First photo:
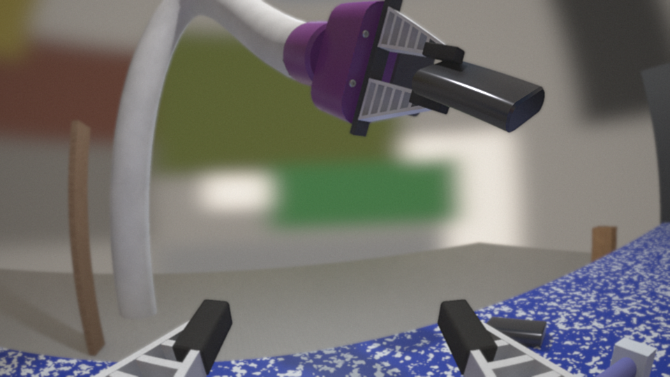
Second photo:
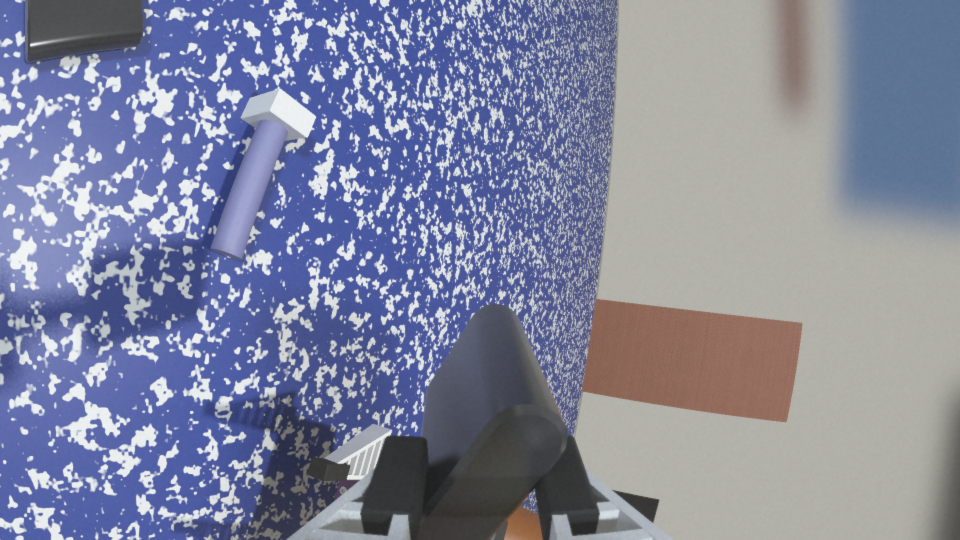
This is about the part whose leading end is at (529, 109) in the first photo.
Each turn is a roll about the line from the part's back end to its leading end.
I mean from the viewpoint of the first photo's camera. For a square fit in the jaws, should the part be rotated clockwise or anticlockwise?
Clockwise
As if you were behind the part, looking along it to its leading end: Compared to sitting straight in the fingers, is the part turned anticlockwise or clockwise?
Clockwise
